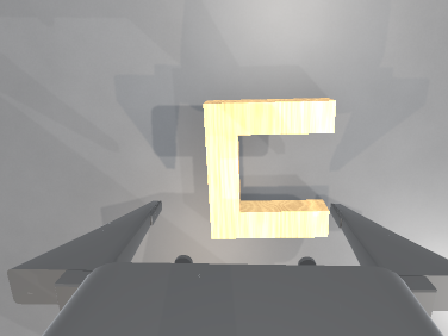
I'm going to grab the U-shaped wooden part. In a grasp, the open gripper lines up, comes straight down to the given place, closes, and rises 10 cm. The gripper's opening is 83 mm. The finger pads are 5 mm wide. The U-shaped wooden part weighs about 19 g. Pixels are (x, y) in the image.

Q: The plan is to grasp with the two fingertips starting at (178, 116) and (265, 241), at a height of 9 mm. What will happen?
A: It slips out as the fingers close.
